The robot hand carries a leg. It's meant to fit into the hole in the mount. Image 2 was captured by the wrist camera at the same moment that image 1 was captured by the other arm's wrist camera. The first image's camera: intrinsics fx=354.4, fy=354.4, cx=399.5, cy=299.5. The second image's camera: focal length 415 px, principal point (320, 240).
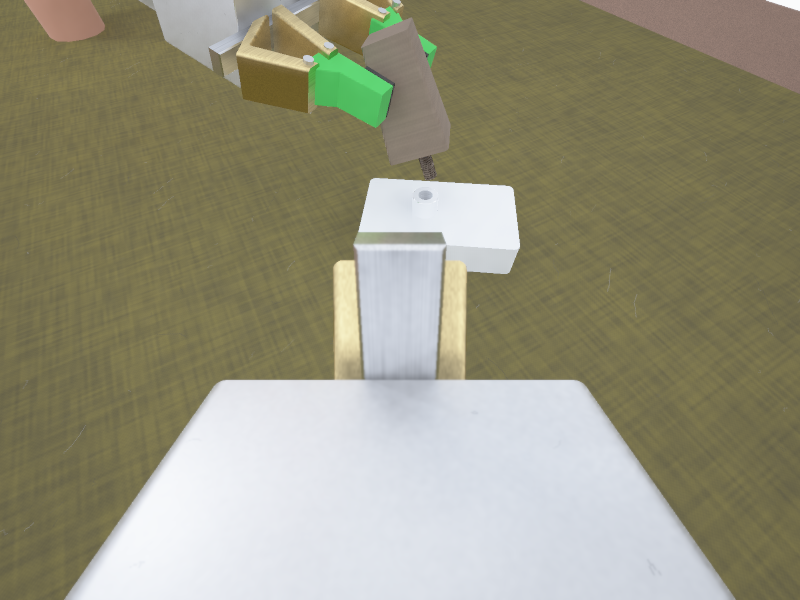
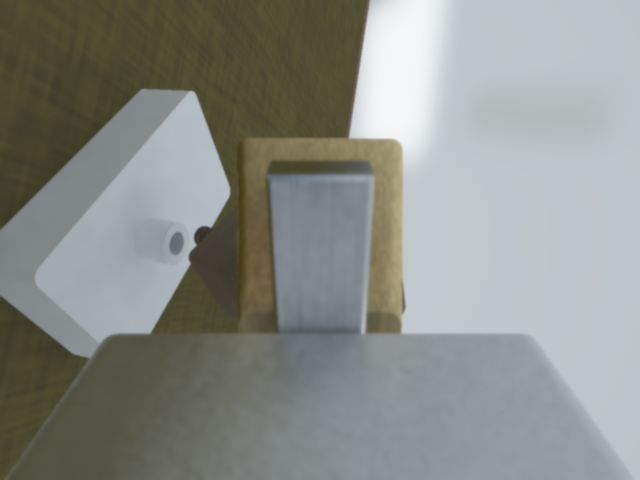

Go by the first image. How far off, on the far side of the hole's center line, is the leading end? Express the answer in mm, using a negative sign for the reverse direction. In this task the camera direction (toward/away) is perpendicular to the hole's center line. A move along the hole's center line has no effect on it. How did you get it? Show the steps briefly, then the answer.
The first image: leading end at (430, 176), hole at (425, 195)
The second image: leading end at (201, 235), hole at (176, 243)
Let g be the gap along the axis, d the offset away from the first image's camera, and s the offset to the right in the first image
s ≈ 2.5 mm
In the first image it looks 10.8 mm out along the axis: 0.77 g + 0.64 d = 10.8
In the second image it looks 8.1 mm out along the axis: 0.84 g - 0.45 d + 0.32 s = 8.1
Solving: g = 10.8 mm, d = 3.9 mm
So: +3.9
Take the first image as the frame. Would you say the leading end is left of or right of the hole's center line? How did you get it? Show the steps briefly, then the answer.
Leading end at (430, 176), hole at (425, 195)
Gap along the axis ≈ 10.9 mm
Pushed straight in, it lands at (429, 191)
Its miss has a component of 3.9 px right
Scale that way ≈ 1.57 px/mm
Offset = 3.9 / 1.57 = 2.5 mm
So: right
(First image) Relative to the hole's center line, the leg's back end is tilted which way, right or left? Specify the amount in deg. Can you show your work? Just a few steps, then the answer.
Leading end at (430, 176)
50 mm back along its center line: (405, 91)
If it were straight, that would be at (437, 91)
The difference has a component of 32.8 px left
At about 1.97 px/mm, that's 32.8 / 1.97 = 16.6 mm
Its back end leans asin(16.6 / 50) = 19° that way, so its leading end points right
So: left, 19°
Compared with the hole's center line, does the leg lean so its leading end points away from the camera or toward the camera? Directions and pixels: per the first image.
toward
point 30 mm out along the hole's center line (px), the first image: (428, 152)
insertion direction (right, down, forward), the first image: [0.01, 0.56, 0.83]
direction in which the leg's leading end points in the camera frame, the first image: [0.33, 0.64, 0.69]
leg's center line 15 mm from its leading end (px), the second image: (229, 248)
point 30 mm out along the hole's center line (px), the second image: (249, 254)
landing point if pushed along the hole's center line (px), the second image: (176, 232)
